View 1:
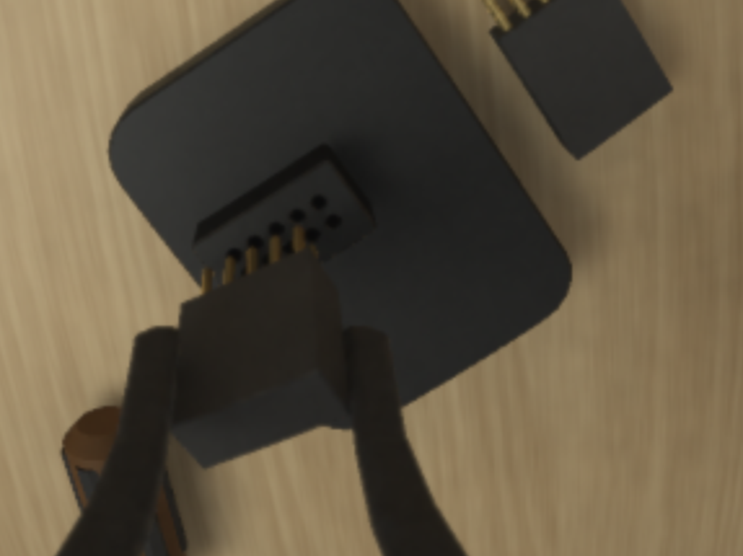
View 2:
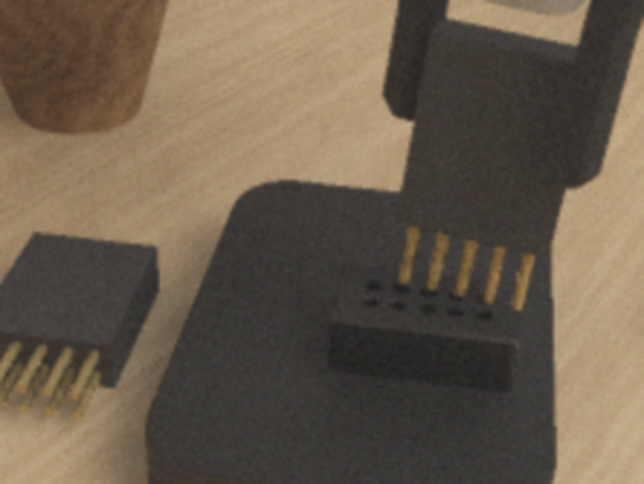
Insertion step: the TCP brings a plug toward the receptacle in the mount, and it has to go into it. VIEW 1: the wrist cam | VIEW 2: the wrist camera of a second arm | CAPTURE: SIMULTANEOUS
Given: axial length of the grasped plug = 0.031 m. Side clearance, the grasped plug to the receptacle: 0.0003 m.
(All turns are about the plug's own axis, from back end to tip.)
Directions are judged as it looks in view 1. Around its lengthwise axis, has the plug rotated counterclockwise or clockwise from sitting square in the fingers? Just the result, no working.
Counterclockwise
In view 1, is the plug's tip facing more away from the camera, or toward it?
Away
